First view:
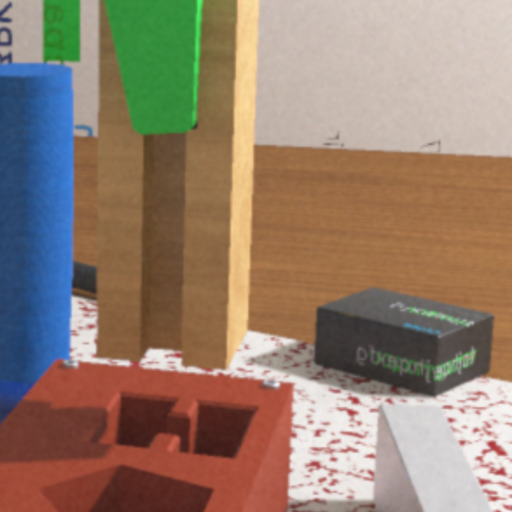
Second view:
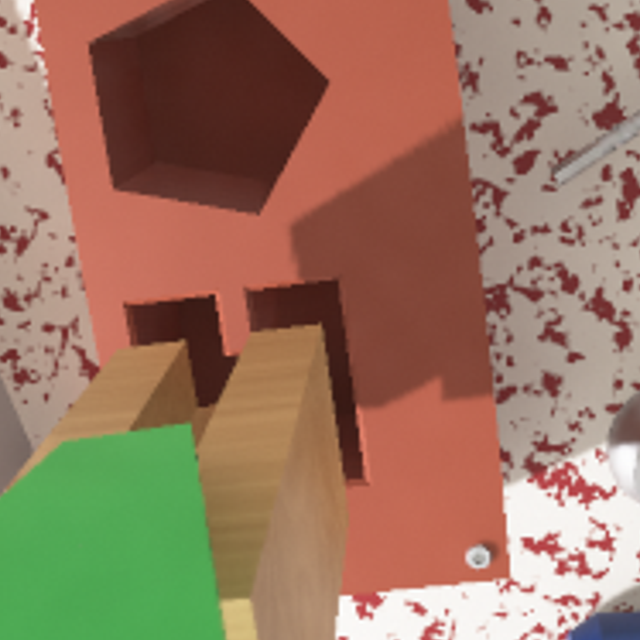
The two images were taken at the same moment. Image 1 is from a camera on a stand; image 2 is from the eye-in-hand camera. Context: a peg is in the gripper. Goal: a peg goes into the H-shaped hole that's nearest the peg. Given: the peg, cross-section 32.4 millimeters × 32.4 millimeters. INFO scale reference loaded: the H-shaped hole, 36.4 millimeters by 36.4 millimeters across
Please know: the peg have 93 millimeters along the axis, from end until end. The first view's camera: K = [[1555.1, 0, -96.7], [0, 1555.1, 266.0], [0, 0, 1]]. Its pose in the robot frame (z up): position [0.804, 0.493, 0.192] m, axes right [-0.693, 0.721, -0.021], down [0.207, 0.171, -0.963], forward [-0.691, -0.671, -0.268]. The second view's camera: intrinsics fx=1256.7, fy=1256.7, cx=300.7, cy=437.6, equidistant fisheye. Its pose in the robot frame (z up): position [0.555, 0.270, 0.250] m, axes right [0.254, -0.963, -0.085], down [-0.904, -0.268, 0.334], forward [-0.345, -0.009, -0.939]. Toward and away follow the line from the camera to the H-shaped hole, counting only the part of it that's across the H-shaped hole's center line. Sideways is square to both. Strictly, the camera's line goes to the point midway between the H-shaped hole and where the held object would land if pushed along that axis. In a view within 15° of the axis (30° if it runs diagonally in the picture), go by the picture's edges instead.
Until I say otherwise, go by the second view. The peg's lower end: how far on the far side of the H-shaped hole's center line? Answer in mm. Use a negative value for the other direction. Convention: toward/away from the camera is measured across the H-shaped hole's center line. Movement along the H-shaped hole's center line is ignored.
-0.3
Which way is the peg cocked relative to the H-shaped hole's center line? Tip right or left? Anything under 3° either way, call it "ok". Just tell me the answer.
ok
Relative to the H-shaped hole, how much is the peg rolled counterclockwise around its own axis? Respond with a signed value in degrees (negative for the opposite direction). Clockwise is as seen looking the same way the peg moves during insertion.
0
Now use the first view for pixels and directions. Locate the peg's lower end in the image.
[173, 344]
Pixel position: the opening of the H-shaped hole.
[173, 422]
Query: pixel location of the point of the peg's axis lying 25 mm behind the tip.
[175, 250]
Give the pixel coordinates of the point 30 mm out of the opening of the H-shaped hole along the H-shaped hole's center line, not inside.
[176, 312]
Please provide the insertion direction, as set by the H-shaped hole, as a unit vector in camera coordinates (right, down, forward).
[0.02, 0.96, 0.27]
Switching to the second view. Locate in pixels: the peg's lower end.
[234, 434]
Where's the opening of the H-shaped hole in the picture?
[248, 394]
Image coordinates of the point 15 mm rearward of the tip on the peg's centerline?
[221, 468]
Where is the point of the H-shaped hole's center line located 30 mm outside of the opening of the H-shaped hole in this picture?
[224, 453]
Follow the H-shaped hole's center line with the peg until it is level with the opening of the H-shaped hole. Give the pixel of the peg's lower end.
[251, 393]
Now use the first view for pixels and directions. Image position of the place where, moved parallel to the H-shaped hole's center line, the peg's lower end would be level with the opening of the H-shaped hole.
[171, 422]
